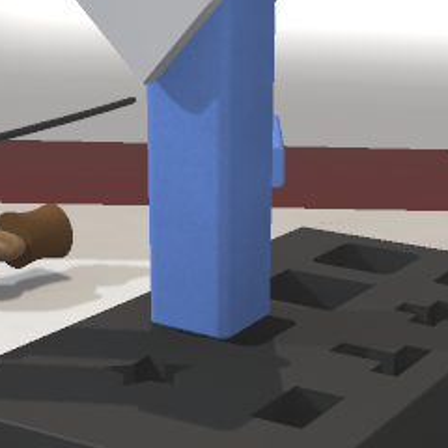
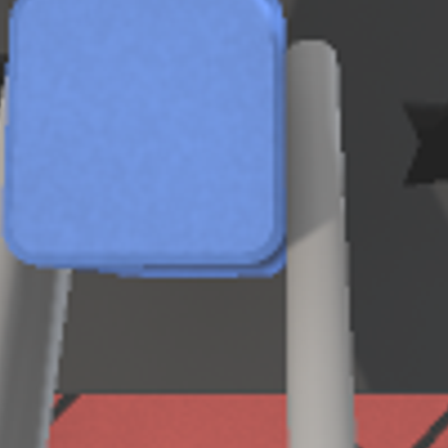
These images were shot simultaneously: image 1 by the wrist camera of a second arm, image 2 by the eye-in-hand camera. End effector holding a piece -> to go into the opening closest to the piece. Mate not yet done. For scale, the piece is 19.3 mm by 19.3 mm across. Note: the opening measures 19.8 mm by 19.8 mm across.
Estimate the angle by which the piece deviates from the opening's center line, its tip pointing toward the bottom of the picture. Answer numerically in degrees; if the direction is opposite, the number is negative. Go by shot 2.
+1.0
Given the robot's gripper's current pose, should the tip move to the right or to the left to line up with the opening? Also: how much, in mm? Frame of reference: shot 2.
Left, 0.7 mm
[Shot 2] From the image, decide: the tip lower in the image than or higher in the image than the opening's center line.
Lower
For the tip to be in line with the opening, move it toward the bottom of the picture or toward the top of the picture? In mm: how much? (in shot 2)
Up, 5.9 mm
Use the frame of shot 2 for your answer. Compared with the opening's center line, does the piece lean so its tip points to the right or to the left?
Left
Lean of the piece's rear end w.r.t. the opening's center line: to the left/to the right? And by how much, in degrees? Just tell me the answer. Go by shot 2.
Right, 2.4°
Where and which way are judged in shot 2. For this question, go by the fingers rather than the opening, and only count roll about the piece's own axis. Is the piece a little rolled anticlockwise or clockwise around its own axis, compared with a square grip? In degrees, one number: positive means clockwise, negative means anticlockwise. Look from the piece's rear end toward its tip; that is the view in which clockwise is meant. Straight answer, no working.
0.0
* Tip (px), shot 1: (211, 318)
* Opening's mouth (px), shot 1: (237, 326)
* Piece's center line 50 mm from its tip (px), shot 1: (211, 77)
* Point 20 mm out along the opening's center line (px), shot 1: (238, 232)
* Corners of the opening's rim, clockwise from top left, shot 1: (170, 330), (221, 305), (301, 321), (254, 348)
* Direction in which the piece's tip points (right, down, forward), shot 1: [-0.03, 0.92, 0.39]
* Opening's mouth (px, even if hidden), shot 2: (202, 145)
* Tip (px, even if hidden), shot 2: (207, 194)
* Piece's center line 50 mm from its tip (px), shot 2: (182, 165)
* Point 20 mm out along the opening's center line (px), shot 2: (186, 133)
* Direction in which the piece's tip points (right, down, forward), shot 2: [0.01, 0.29, 0.96]
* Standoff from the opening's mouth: 0.7 mm
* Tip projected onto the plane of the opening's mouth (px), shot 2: (208, 194)
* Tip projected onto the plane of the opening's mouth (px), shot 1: (211, 321)
